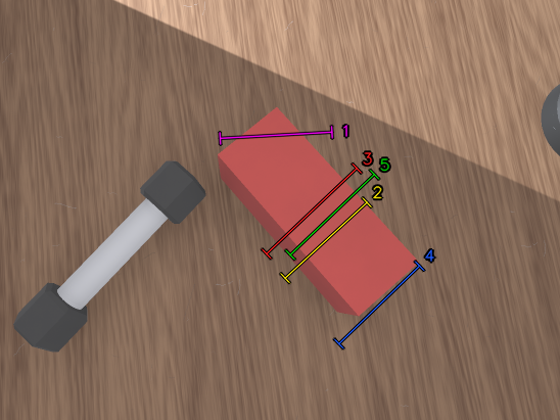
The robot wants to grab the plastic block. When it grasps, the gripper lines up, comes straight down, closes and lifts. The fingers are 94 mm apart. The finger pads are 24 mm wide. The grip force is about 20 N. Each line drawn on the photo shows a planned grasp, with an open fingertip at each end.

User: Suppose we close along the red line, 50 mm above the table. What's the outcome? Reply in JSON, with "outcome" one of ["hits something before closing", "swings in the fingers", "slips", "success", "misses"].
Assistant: {"outcome": "success"}
